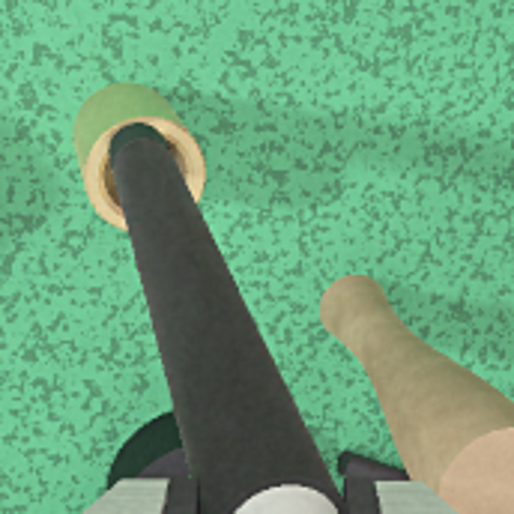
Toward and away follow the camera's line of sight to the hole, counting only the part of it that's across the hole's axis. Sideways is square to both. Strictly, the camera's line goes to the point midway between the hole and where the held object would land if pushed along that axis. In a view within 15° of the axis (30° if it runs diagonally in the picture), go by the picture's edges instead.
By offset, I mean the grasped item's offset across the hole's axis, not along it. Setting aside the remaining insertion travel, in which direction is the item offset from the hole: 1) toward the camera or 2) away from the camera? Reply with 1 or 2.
1

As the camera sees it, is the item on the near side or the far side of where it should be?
the near side

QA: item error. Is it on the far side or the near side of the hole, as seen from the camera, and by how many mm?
Near side, 6.7 mm
